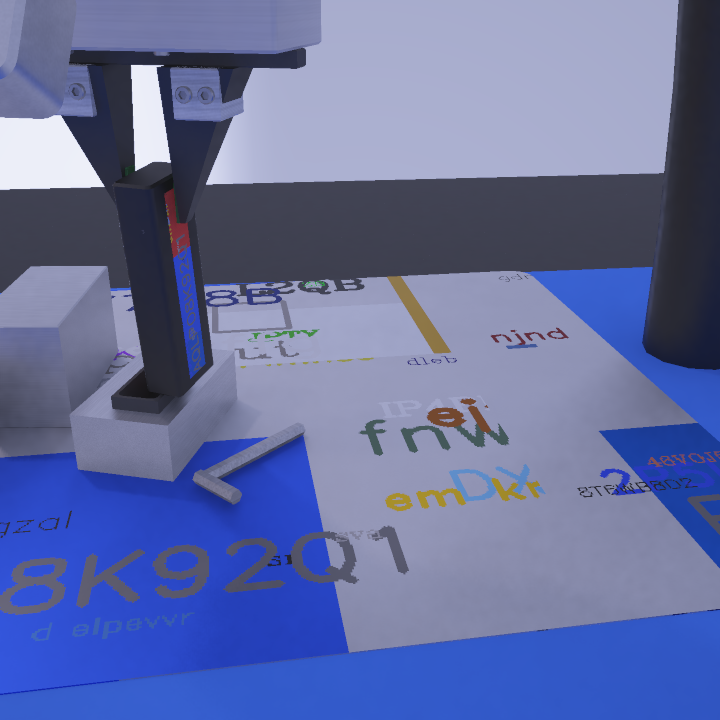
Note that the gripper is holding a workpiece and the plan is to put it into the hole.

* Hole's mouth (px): (152, 381)
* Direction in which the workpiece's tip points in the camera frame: [0.02, 0.87, 0.50]
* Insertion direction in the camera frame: [0.00, 0.91, 0.41]
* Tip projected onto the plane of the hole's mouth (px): (182, 384)
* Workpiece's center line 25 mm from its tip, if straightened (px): (176, 323)

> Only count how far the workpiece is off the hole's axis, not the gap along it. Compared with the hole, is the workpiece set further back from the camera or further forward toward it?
Further forward

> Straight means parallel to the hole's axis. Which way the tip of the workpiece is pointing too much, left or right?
It points too much to the right.

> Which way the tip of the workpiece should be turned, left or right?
It should be turned to the left.

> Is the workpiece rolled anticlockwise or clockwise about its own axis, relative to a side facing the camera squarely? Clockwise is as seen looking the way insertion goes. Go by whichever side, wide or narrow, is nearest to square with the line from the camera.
Clockwise

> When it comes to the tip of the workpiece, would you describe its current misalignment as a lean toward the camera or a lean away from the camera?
Away

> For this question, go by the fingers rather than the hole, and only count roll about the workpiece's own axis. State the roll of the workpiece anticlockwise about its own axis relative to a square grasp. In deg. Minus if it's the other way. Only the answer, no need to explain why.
-7

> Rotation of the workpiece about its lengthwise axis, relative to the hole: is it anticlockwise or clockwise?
Clockwise

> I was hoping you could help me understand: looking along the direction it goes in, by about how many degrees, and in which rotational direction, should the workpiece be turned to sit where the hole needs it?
7° counterclockwise
